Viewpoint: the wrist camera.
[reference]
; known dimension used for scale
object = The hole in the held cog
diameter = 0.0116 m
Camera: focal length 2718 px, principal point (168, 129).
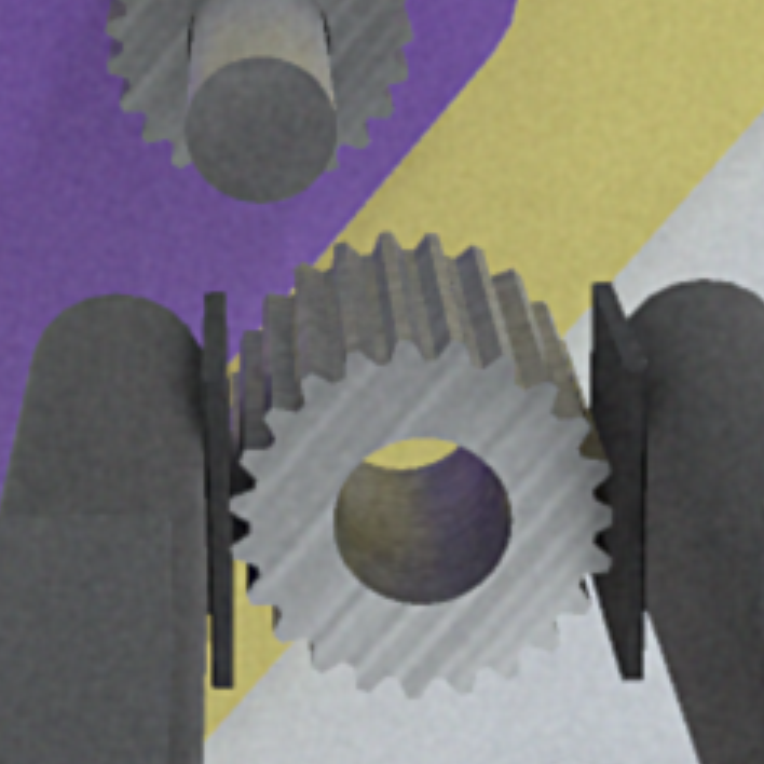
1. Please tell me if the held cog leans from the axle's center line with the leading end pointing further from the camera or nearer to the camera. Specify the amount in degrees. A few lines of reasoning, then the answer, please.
If it were straight, the held cog would be seen about 21° from end-on
It's seen about 21° from end-on
Its rear end leans 21 - 21 = 0°
Final answer: 0 deg
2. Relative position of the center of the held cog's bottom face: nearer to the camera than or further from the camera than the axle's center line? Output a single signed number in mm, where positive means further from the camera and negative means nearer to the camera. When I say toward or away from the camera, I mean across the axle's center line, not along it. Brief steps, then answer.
Leading end at (401, 394), axle at (261, 130)
Gap along the axis ≈ 0.2 mm
Pushed straight on, it lands at (401, 393)
Its miss has a component of 276.7 px further from the camera
Scale that way ≈ 13.22 px/mm
Offset = 276.7 / 13.22 = 20.9 mm
Final answer: 20.9
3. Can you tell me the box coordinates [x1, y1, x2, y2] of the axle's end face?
[185, 56, 337, 203]
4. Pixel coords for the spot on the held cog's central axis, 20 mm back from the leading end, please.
(418, 500)
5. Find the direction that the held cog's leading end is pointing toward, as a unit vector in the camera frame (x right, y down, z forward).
[0.03, -0.25, 0.97]
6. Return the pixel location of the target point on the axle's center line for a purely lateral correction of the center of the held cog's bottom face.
(261, 131)
